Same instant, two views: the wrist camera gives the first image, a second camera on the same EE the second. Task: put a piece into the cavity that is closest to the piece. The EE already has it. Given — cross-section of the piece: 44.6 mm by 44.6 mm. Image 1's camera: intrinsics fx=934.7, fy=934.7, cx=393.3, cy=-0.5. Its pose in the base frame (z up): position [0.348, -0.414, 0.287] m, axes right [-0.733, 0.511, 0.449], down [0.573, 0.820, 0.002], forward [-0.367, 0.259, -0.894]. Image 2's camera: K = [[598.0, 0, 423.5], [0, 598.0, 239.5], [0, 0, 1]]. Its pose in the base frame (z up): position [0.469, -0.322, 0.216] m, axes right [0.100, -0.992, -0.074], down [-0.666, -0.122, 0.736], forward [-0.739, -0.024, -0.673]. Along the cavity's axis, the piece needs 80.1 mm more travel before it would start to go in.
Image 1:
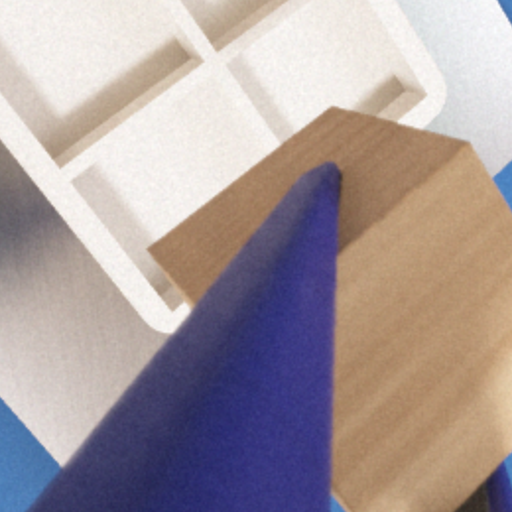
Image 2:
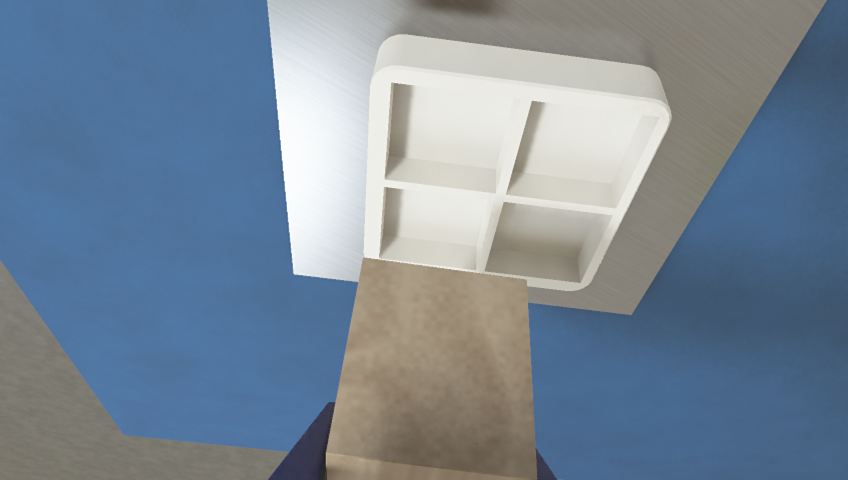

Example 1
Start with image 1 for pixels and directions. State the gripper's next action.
Move the piece 1 mm left and 1 mm down in the image. Then guide it straight in.
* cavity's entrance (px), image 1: [192, 192]
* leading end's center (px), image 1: [302, 261]
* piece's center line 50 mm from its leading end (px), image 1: [421, 344]
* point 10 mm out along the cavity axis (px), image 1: [202, 199]
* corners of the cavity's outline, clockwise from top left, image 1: [69, 181], [213, 73], [303, 201], [171, 313]
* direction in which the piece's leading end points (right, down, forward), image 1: [-0.45, 0.00, 0.89]
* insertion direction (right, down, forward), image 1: [-0.45, 0.00, 0.89]
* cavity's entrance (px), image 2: [447, 142]
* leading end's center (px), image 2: [434, 315]
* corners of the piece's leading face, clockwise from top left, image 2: [363, 256], [526, 278], [492, 363], [356, 345]
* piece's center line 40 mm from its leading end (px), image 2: [424, 445]
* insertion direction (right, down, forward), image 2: [0.07, -0.74, 0.67]
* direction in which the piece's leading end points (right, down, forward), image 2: [0.07, -0.74, 0.67]
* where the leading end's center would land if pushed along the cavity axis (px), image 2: [447, 145]
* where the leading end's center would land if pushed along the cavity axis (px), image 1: [197, 188]
